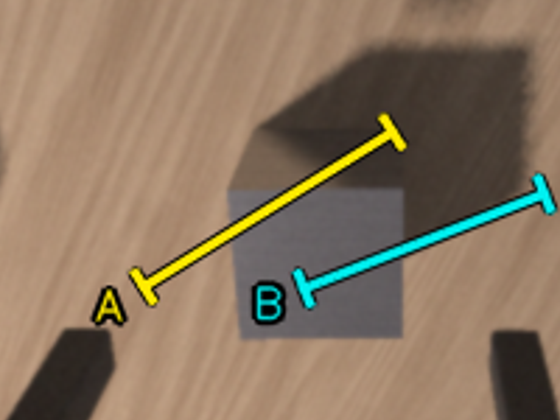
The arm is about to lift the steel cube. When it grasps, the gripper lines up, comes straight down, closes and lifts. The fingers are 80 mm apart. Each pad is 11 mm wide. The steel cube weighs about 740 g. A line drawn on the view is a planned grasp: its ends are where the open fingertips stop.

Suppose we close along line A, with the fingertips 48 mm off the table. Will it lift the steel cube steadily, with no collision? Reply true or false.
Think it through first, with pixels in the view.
Open fingertips: (143, 286) and (392, 132)
Way in: clear.
Between the pads: nothing. They close 2 mm short of it.
Answer: false
